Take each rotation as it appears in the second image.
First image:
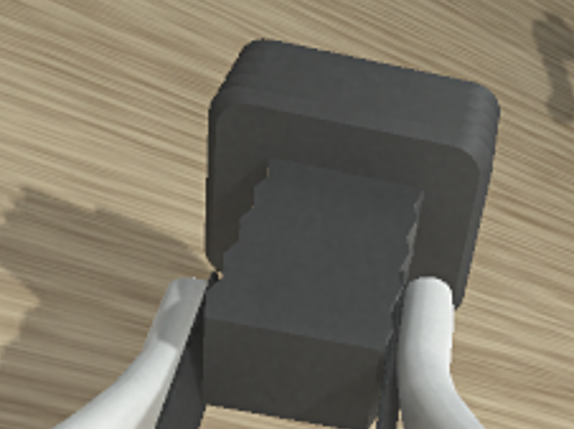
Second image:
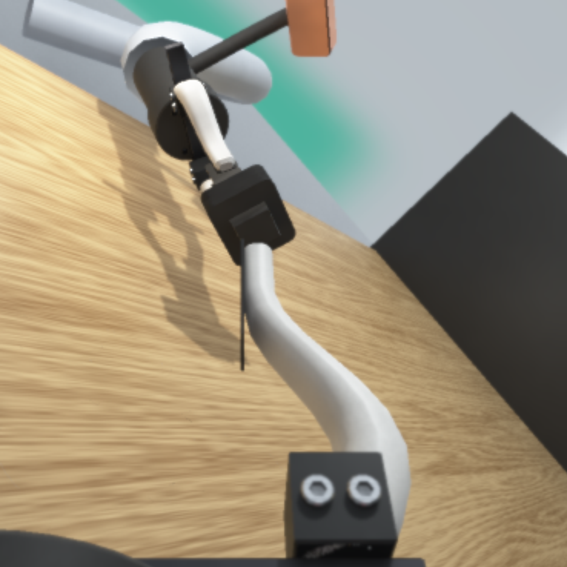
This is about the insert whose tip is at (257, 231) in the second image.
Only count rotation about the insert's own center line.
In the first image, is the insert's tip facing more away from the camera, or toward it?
Away

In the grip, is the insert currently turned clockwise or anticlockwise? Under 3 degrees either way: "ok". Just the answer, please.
Anticlockwise
